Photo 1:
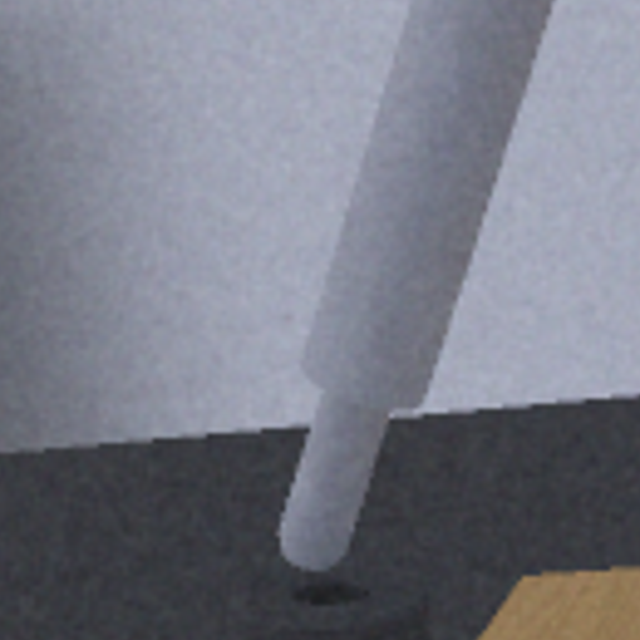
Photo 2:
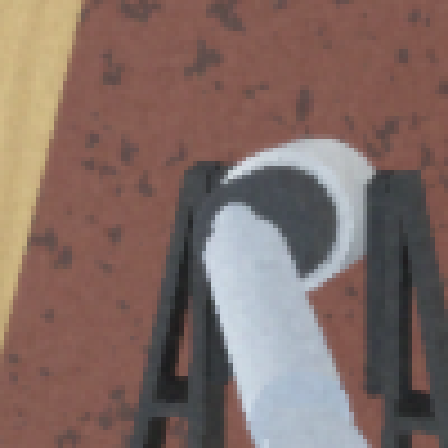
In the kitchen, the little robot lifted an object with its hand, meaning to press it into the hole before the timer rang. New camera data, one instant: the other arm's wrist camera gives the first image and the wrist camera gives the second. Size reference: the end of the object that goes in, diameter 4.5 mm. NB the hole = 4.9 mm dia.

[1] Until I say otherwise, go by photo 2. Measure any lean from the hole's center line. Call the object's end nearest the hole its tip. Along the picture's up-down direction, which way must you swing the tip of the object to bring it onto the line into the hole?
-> Downward
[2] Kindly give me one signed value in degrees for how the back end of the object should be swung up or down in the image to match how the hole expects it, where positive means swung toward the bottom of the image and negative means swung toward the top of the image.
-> -10°
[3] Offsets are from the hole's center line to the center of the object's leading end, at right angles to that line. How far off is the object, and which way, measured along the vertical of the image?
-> 1.8 mm toward the top
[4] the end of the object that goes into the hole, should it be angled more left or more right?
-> right
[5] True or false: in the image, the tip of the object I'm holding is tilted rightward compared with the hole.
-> False
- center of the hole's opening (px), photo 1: (329,594)
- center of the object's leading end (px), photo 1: (307,558)
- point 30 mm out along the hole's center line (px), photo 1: (310,114)
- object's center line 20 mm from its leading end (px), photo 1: (398,269)
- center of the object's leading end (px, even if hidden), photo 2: (234,221)
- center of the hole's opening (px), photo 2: (251,237)
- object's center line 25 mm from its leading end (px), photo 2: (258,294)
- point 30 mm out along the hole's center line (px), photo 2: (176,273)
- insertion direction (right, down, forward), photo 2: [0.18, 0.03, 0.98]
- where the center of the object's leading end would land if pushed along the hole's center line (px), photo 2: (238,219)
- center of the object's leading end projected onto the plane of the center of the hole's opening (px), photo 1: (308,587)
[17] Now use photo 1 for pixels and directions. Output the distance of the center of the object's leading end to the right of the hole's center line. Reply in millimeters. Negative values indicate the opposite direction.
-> -1.3
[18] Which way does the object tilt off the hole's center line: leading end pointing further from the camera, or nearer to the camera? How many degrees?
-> 11° further
